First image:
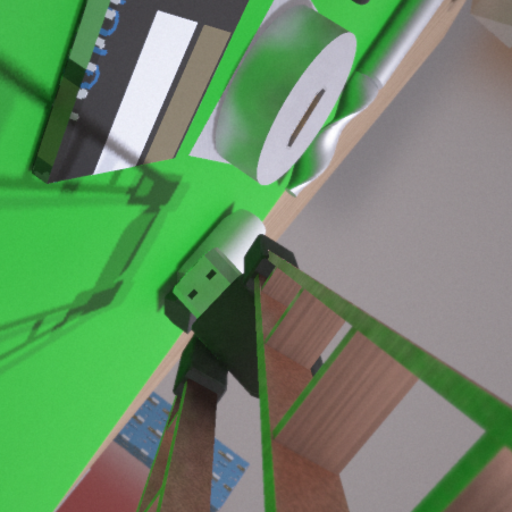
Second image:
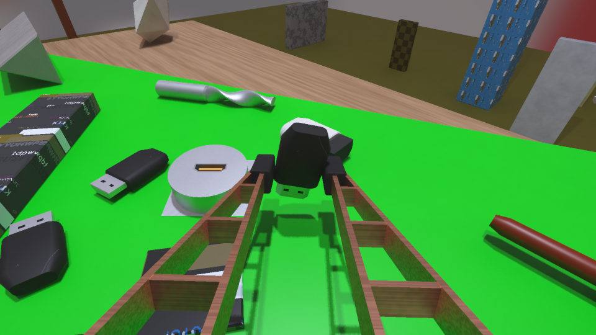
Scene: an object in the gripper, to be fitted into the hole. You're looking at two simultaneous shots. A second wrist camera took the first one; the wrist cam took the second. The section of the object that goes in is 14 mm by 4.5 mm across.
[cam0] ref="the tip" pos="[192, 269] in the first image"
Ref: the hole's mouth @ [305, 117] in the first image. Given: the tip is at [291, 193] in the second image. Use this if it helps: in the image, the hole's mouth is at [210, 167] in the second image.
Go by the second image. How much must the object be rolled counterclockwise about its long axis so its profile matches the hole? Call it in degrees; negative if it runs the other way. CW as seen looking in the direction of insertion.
2.2

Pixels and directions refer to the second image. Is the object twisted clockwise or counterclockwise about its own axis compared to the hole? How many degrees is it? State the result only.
2.2 degrees clockwise

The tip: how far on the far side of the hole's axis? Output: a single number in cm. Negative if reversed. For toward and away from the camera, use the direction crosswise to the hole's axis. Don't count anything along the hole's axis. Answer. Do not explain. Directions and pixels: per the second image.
-2.55

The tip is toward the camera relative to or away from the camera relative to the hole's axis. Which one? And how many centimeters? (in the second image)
2.55 cm toward

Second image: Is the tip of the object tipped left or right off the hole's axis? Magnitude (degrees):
10.1 degrees left

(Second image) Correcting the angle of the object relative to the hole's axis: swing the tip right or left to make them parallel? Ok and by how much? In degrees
10.1 degrees right

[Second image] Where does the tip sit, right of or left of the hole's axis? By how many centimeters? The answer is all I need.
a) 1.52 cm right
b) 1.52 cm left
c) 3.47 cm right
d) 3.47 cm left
c
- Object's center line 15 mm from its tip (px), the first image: [238, 319]
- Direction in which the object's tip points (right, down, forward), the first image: [-0.67, -0.73, 0.12]
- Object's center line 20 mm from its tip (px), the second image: [301, 160]
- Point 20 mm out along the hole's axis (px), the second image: [201, 133]
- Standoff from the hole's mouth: 0.14 cm
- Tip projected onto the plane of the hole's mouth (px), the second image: [291, 196]
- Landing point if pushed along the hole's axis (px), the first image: [188, 265]
